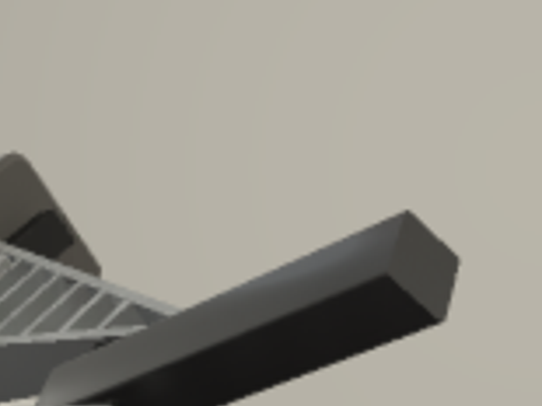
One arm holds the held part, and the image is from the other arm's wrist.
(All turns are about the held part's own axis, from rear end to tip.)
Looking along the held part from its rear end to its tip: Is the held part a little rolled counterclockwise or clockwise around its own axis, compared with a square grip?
clockwise

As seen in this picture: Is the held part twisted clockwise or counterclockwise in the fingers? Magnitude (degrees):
16 degrees counterclockwise
